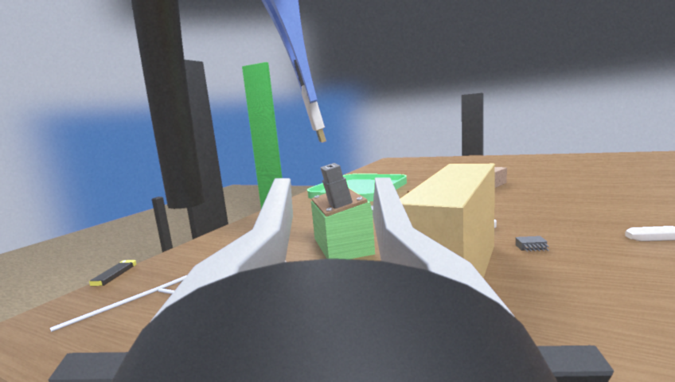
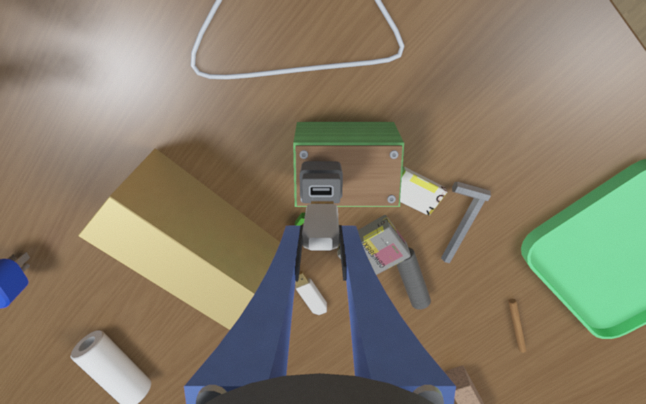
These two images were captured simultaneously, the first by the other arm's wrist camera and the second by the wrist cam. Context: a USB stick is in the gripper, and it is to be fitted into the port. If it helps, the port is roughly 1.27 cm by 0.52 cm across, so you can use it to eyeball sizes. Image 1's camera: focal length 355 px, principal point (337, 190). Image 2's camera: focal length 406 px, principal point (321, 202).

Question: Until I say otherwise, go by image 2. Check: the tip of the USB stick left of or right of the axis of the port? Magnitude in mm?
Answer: 1 mm right

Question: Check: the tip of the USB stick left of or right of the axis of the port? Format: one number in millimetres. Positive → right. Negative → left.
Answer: 1

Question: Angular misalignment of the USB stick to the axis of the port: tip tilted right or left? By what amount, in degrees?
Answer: 1 degree right

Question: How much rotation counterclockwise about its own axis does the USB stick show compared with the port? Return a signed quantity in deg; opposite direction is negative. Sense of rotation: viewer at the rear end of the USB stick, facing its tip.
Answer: 0

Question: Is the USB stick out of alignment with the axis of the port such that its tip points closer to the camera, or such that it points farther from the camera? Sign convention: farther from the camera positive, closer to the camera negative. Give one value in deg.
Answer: 1
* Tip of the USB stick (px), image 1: (322, 141)
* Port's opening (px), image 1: (329, 166)
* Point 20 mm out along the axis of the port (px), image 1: (323, 146)
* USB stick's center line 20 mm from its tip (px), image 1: (316, 120)
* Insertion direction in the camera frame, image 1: [0.27, 0.93, 0.25]
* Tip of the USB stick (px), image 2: (322, 204)
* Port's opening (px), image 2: (321, 191)
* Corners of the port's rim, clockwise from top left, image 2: (310, 186), (332, 186), (332, 195), (310, 195)
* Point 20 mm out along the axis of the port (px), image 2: (321, 202)
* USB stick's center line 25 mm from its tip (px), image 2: (321, 221)
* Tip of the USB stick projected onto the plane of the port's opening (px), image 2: (322, 191)
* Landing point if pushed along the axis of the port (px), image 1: (329, 166)
